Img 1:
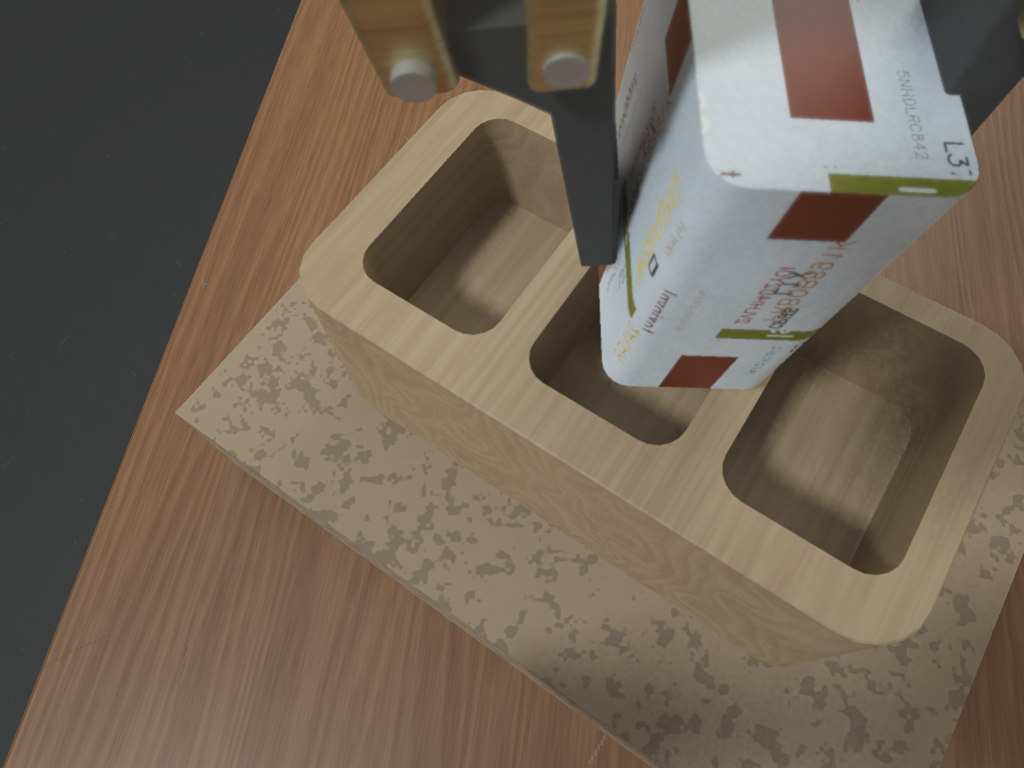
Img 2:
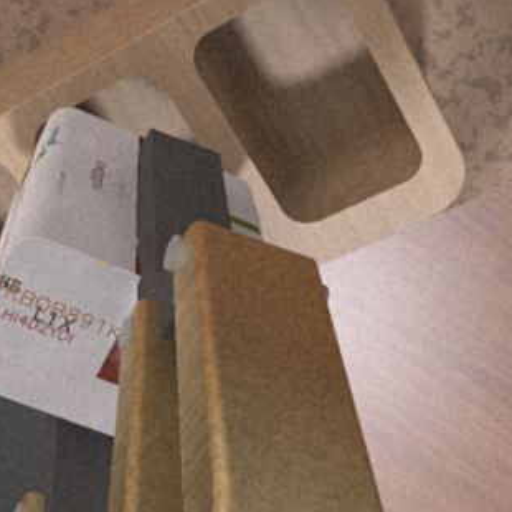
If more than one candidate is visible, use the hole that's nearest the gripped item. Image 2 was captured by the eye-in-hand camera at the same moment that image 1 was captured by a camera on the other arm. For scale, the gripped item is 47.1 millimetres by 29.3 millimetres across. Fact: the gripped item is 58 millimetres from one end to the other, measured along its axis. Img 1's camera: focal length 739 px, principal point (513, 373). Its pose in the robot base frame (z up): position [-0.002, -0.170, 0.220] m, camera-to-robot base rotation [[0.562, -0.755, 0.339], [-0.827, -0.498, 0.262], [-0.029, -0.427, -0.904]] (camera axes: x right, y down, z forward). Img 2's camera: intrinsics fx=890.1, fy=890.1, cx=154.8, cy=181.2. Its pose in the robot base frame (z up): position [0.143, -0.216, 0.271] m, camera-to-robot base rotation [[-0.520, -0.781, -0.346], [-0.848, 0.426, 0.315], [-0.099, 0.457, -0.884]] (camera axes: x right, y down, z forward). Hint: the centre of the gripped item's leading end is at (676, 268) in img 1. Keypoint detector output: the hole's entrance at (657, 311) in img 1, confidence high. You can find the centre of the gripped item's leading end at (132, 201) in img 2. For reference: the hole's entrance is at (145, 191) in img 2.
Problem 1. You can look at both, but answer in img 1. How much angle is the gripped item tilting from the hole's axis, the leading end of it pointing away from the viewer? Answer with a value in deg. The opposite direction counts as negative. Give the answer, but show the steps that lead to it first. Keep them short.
If it were straight, the gripped item would be seen about 35° from end-on
It's seen about 33° from end-on
Its rear end leans 35 - 33 = 2° toward the viewer, so its leading end points away from the viewer
So: +2
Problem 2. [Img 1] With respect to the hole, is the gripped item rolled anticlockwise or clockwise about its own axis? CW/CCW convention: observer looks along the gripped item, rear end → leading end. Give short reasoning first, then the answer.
Across its leading end, its midline runs from (598, 265) to (753, 271)
Matched to the hole, that would run from (609, 228) to (745, 310)
So it's rolled about 34° anticlockwise
So: Anticlockwise
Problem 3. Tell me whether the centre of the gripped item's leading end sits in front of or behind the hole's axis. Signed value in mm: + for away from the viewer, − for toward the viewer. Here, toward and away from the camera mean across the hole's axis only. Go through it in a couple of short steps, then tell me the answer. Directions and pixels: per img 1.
Img 1: leading end at (676, 268), hole at (657, 311)
Img 2: leading end at (132, 201), hole at (145, 191)
Let g be the gap along the axis, d the offset away from img 1's camera, and s the offset to the right in img 1
s ≈ 1.0 mm
In img 1 it looks 8.4 mm out along the axis: 0.52 g + 0.85 d - 0.01 s = 8.4
In img 2 it looks 2.9 mm out along the axis: 0.48 g - 0.46 d - 0.75 s = 2.9
Solving: g = 10.8 mm, d = 3.3 mm
So: +3.3
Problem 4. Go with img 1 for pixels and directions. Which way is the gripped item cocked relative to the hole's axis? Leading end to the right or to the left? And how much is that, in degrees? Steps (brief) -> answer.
Leading end at (676, 268)
50 mm back along its center line: (787, 69)
If it were straight, that would be at (744, 46)
The difference has a component of 47.5 px to the right
At about 8.26 px/mm, that's 47.5 / 8.26 = 5.8 mm
Its rear end leans asin(5.8 / 50) = 7° that way, so its leading end points to the left
So: 7 degrees left
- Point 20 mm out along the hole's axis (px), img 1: (675, 253)
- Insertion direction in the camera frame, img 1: [0.03, 0.43, 0.90]
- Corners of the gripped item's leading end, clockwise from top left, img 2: (56, 100), (260, 186), (200, 293), (5, 216)
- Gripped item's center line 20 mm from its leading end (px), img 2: (130, 245)
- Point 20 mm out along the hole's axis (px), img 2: (135, 236)
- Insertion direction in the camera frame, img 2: [0.10, -0.46, 0.88]
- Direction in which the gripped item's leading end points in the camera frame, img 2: [-0.01, -0.41, 0.91]
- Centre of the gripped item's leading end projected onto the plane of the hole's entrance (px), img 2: (138, 179)
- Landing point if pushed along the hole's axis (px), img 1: (667, 298)
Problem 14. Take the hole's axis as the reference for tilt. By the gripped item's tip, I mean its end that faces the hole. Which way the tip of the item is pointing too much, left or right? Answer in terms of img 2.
It points too much to the left.
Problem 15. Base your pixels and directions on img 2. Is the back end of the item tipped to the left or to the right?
right
